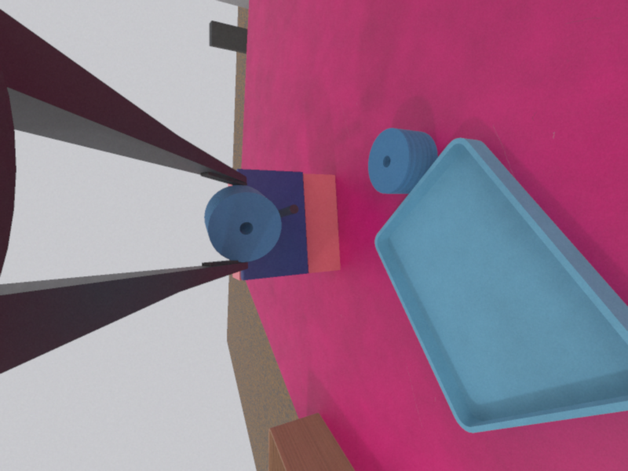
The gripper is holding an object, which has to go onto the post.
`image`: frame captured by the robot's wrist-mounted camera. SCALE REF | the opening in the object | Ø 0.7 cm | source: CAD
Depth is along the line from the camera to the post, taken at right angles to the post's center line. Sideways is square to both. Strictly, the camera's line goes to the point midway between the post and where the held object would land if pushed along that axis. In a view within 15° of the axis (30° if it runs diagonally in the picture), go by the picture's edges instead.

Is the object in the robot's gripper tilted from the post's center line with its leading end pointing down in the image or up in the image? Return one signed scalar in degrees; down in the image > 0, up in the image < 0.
-19.5

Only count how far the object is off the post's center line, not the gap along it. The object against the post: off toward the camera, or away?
toward the camera

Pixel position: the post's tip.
(294, 209)

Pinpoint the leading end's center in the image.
(238, 217)

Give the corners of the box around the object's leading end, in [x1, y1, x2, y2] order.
[204, 184, 270, 247]

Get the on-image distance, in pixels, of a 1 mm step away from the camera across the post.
1.4

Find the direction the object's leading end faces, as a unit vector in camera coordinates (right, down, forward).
[-0.40, -0.32, 0.86]

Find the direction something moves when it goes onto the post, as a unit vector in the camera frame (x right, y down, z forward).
[-0.42, 0.04, 0.91]

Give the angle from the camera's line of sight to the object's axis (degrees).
18.8°

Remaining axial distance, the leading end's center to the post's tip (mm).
12.5 mm

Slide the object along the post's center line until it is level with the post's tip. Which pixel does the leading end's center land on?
(235, 219)

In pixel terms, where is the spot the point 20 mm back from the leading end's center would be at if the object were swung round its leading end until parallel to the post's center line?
(246, 213)
